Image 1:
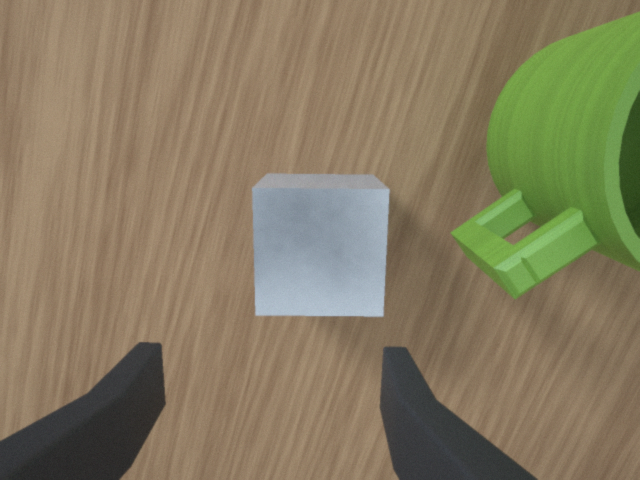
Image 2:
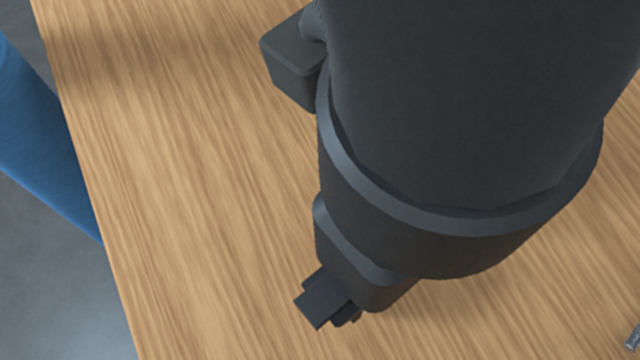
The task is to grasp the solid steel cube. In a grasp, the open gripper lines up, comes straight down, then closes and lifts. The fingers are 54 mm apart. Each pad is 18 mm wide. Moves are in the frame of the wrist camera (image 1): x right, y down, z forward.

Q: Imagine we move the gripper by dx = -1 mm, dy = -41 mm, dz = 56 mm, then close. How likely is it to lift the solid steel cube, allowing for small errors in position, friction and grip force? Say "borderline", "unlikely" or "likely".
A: unlikely

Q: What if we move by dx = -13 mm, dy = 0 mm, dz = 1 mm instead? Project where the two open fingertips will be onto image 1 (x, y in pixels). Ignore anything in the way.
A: (112, 374) and (329, 377)

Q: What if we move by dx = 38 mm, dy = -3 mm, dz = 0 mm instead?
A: (315, 363) and (532, 366)

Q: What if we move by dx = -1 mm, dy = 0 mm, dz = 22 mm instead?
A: (186, 352) and (368, 356)

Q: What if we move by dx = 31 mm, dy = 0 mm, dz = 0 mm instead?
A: (289, 374) and (506, 378)
